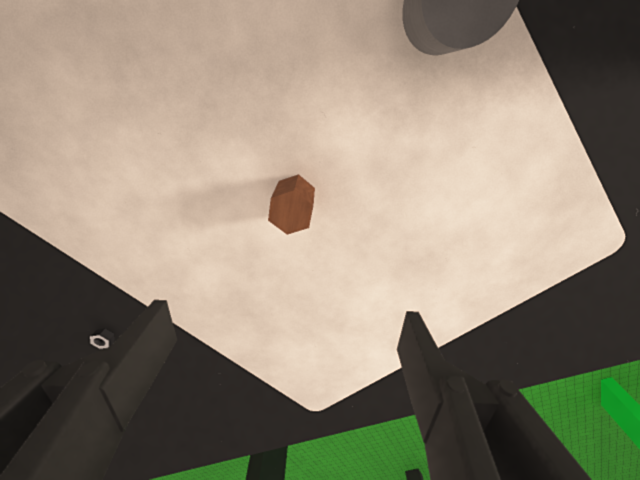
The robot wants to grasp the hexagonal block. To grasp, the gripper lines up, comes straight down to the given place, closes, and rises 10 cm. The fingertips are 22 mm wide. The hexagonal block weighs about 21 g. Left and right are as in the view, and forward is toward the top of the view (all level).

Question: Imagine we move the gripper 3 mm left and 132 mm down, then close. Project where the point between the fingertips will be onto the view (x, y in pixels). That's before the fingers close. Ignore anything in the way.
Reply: (301, 205)

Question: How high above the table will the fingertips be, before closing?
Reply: 16 mm

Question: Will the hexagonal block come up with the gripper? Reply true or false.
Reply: true
